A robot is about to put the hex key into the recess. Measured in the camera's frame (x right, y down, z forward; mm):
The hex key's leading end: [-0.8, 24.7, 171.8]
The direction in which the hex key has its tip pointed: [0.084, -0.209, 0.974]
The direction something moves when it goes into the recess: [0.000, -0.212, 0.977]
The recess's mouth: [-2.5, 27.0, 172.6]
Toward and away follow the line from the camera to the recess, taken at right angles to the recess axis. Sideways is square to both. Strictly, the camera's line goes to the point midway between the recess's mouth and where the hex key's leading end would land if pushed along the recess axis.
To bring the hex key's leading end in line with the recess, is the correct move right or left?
left

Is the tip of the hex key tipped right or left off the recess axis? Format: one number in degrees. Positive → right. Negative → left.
+5

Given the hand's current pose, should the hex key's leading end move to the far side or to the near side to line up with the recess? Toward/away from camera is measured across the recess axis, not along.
far side
